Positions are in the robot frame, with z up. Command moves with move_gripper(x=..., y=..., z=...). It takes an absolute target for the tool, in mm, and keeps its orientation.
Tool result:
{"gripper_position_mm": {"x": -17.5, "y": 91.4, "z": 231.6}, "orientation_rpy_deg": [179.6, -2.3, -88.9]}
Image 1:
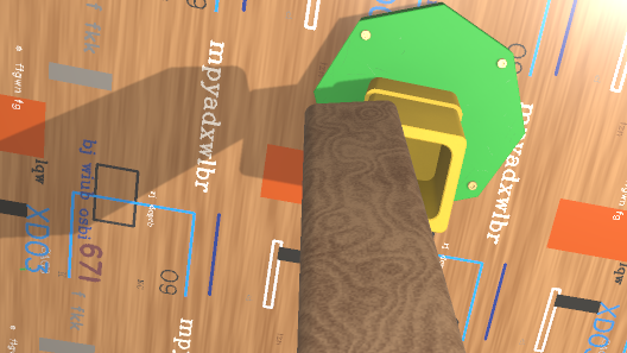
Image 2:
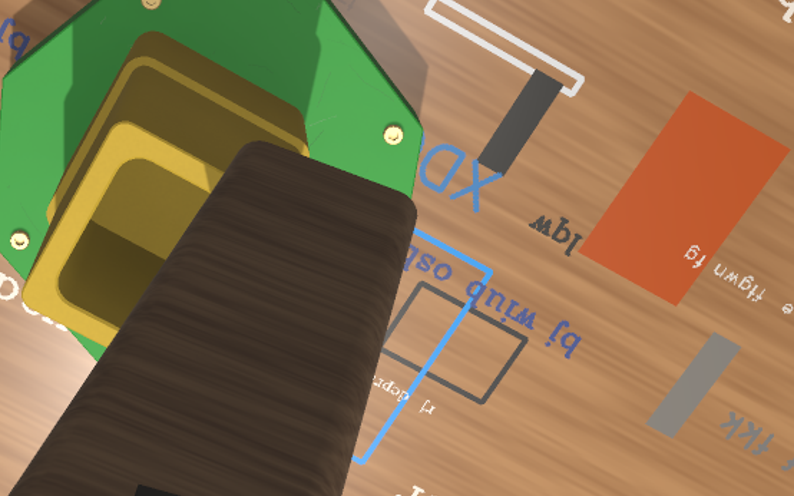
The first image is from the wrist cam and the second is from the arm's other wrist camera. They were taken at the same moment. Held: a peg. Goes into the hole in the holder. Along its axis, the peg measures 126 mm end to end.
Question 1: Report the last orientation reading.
[179.6, -2.3, -88.9]

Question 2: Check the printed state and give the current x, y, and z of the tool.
{"x": -17.5, "y": 91.4, "z": 231.6}
